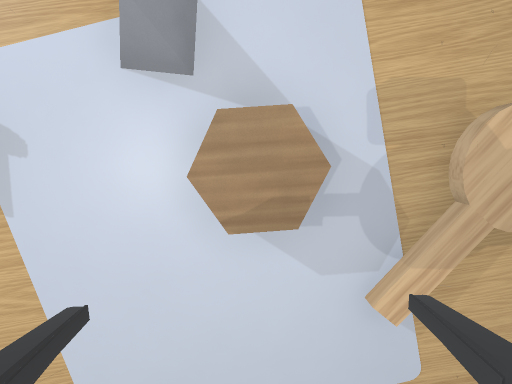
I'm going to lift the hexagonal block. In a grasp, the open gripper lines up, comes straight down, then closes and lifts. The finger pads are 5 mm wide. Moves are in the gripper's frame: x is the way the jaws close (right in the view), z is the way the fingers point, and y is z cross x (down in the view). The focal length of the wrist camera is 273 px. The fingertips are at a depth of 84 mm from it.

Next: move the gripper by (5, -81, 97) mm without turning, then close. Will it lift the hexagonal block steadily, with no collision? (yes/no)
no
